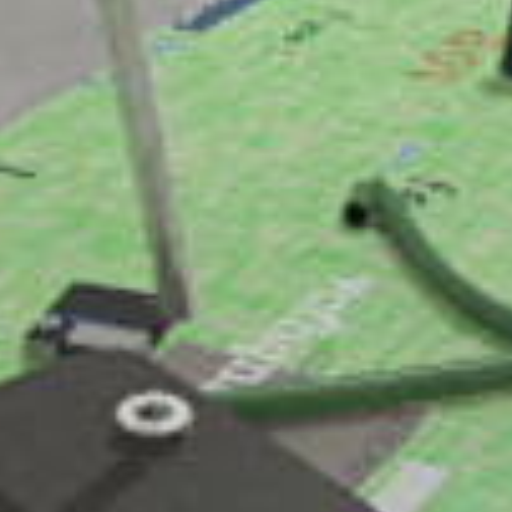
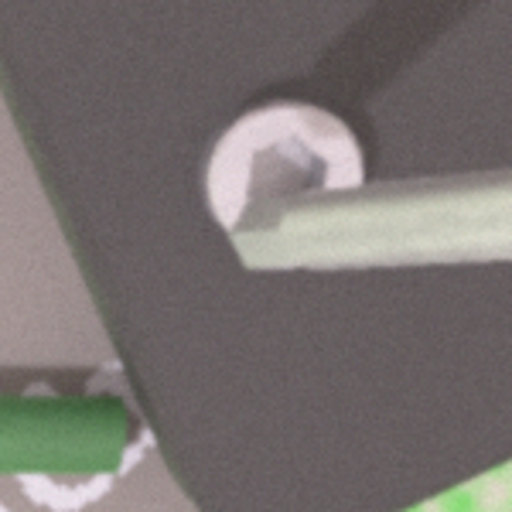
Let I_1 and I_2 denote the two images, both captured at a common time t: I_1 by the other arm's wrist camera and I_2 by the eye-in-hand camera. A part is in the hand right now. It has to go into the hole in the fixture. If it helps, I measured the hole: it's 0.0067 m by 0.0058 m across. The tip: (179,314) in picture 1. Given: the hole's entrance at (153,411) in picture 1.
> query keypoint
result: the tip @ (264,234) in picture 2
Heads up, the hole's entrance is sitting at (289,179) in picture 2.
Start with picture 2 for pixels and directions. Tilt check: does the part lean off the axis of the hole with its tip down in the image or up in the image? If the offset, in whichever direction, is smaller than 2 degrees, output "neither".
down

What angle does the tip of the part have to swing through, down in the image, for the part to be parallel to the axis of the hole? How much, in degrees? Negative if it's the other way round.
-8

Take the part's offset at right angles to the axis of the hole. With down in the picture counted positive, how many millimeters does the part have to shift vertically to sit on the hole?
-2 mm

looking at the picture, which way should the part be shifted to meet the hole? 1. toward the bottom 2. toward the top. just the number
2

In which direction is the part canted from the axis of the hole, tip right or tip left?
left

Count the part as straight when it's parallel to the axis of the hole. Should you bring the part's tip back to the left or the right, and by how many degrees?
The right, 11°
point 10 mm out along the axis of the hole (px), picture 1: (152,357)
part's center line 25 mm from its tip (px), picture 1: (154,187)
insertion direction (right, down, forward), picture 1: [0.05, 0.84, 0.54]
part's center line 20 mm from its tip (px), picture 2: (379,224)
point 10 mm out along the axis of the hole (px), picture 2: (316,193)
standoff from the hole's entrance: 16 mm
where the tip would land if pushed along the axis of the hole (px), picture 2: (224,208)
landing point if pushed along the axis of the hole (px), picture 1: (179,400)

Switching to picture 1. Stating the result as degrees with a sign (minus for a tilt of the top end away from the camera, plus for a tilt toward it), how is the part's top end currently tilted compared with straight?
+11°

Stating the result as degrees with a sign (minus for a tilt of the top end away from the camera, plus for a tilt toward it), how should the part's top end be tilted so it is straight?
-11°
